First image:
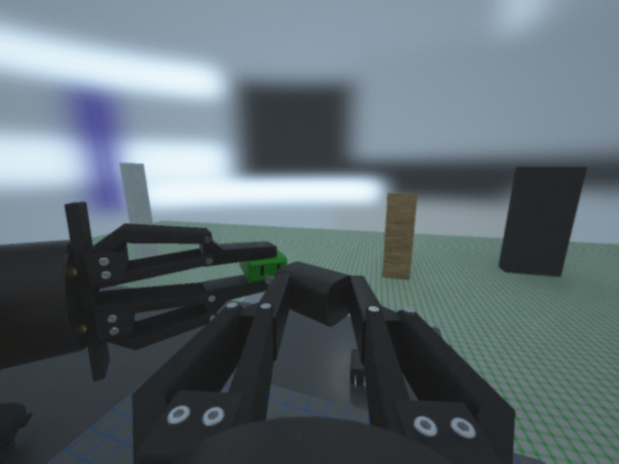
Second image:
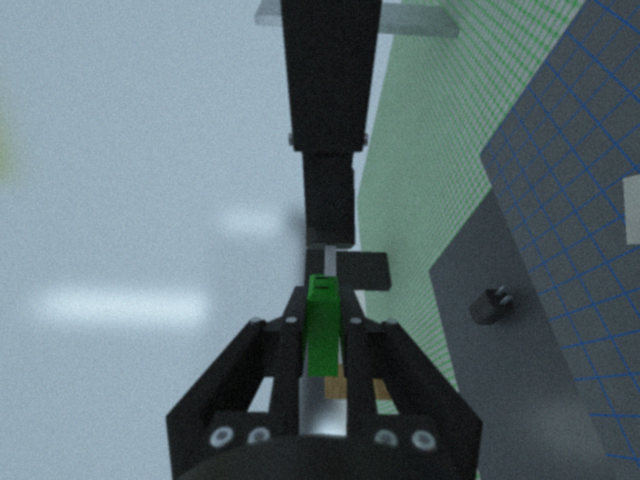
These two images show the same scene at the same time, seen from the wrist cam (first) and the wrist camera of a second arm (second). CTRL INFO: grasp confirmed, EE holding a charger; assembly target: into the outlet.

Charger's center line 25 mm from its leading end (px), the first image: (296, 284)
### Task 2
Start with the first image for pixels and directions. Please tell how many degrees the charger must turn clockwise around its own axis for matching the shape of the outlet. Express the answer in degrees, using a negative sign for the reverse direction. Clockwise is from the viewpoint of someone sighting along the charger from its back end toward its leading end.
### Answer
1
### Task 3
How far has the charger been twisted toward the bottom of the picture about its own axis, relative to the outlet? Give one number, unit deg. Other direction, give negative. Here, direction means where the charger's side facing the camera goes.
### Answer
1
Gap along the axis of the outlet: 3 mm
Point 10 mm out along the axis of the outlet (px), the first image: (274, 273)
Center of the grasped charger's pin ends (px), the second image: (329, 277)
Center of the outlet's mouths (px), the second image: (321, 282)
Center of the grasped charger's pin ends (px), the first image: (272, 276)
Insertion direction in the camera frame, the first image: [-0.39, -0.17, 0.91]
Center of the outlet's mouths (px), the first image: (270, 269)
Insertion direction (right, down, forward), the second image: [0.00, 0.96, 0.29]
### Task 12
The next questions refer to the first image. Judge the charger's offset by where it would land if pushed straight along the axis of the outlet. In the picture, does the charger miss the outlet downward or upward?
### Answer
It misses downward in the picture.
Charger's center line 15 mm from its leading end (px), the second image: (330, 251)
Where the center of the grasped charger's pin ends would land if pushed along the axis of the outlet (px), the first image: (271, 275)
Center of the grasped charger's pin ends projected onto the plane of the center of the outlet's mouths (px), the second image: (329, 282)
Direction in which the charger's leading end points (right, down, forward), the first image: [-0.76, -0.12, 0.64]
